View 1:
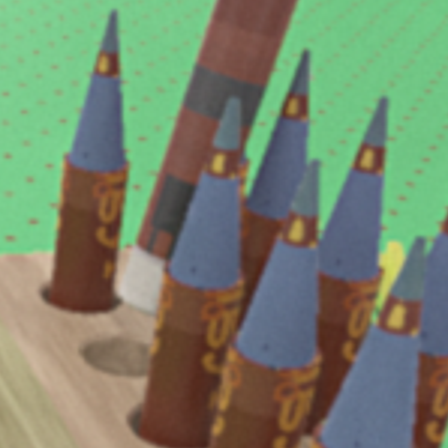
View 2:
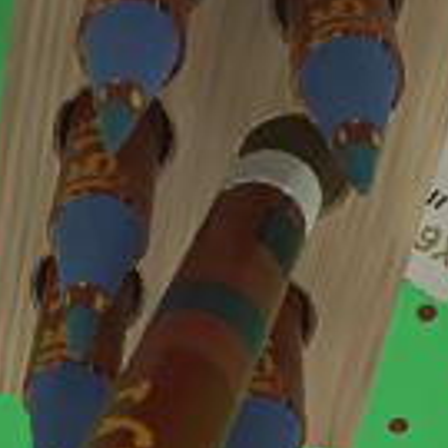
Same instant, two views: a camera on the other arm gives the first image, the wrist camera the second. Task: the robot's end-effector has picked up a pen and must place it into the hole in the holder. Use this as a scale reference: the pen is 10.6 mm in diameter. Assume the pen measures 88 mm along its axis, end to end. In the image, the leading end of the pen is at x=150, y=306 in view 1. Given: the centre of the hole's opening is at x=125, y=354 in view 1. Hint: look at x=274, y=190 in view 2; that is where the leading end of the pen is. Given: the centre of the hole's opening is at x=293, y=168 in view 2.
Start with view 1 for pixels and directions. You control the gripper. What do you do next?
Tilt the pen's tail end 10° to the left and 7° toward the viewer, pivoting on its leading end. Shift the pen 2.7 mm to the left. Then slide it straight in.
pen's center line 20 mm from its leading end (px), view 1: x=194, y=179
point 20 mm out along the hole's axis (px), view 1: x=142, y=232
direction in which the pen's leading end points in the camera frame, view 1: [-0.27, 0.86, 0.44]
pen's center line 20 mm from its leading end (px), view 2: x=232, y=278
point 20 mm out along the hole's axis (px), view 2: x=298, y=253
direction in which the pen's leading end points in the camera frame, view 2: [0.34, -0.49, 0.80]
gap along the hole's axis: 8.4 mm
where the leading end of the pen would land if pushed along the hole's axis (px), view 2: x=273, y=157
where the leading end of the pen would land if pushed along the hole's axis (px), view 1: x=143, y=356
